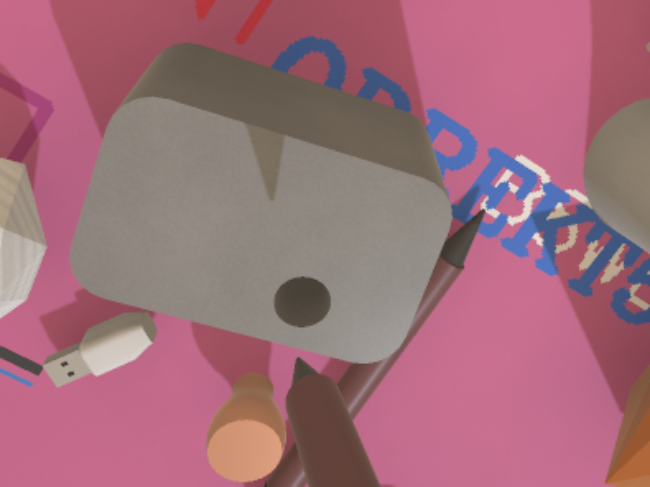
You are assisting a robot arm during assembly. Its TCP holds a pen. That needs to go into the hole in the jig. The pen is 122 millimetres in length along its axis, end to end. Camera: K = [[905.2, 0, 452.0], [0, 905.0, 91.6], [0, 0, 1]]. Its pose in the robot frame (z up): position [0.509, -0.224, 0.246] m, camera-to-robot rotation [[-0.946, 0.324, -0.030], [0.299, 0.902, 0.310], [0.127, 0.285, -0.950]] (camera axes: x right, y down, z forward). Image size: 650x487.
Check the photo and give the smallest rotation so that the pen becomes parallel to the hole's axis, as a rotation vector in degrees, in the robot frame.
[-3, 13, 0]
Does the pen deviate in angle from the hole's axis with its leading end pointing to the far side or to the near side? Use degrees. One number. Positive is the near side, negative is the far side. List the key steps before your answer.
Leading end at (298, 359)
30 mm back along its center line: (324, 433)
If it were straight, that would be at (292, 456)
The difference has a component of 19.8 px to the near side
At about 4.84 px/mm, that's 19.8 / 4.84 = 4.1 mm
Its rear end leans asin(4.1 / 30) = 8° that way, so its leading end points to the far side
Final answer: -8
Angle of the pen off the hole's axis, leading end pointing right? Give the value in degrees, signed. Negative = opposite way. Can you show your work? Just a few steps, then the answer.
Leading end at (298, 359)
30 mm back along its center line: (324, 433)
If it were straight, that would be at (292, 456)
The difference has a component of 31.1 px right
At about 5.75 px/mm, that's 31.1 / 5.75 = 5.4 mm
Its rear end leans asin(5.4 / 30) = 10° that way, so its leading end points left
Final answer: -10
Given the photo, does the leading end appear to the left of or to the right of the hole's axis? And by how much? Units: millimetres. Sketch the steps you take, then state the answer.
Leading end at (298, 359), hole at (302, 302)
Gap along the axis ≈ 25.5 mm
Pushed straight in, it lands at (302, 298)
Its miss has a component of 0.7 px left
Scale that way ≈ 4.32 px/mm
Offset = 0.7 / 4.32 = 0.2 mm
Final answer: Left, 0.2 mm
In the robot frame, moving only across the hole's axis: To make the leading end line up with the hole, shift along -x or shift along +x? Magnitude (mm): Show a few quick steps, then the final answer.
Move right ≈ 0.2 mm, along [-0.92, 0.40, 0.00]
Move to the far side ≈ 1.1 mm, along [0.40, 0.92, 0.00]
x: 0.2 × -0.92 + 1.1 × 0.4 = 0.3 mm
Final answer: +x, 0.3 mm
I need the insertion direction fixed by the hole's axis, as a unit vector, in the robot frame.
[0.00, 0.00, -1.00]
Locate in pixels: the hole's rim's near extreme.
(304, 276)
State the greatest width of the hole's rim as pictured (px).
57 px
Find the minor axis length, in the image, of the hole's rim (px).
50 px
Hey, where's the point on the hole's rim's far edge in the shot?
(300, 327)
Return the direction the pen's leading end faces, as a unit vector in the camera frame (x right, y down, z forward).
[-0.32, -0.16, 0.94]
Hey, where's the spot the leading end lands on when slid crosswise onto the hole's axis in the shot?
(298, 364)
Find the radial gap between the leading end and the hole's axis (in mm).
1.1 mm
